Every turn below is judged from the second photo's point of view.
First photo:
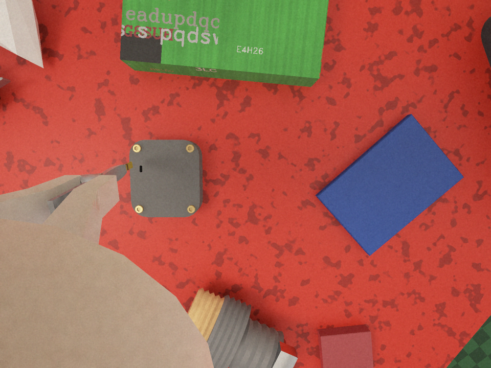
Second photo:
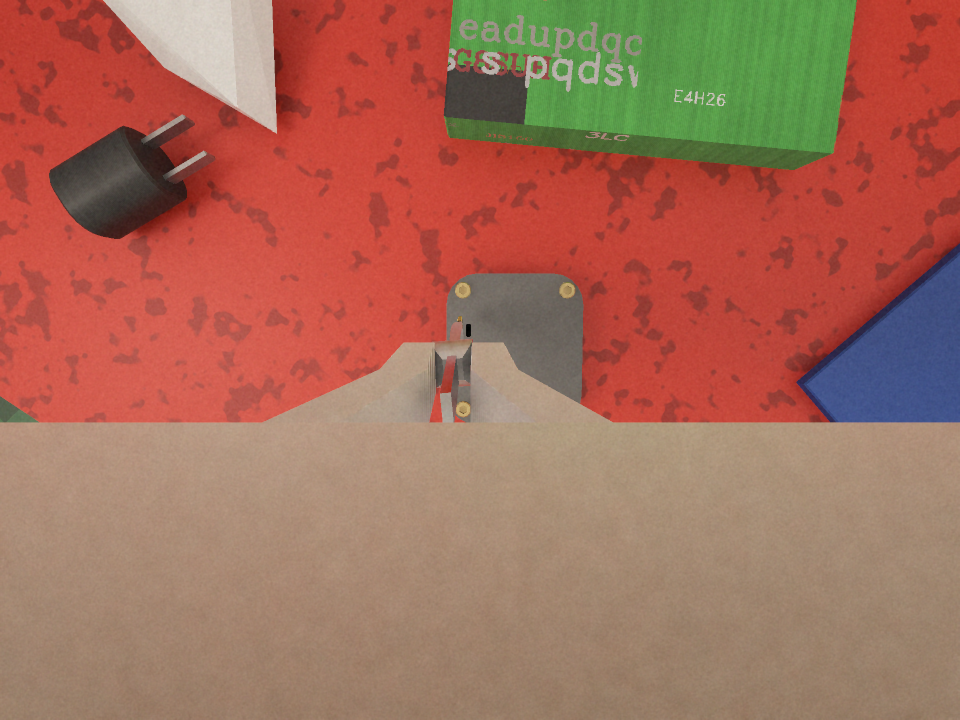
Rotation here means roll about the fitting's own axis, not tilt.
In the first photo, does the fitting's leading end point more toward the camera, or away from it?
Away

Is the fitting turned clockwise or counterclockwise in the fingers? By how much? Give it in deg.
4° counterclockwise
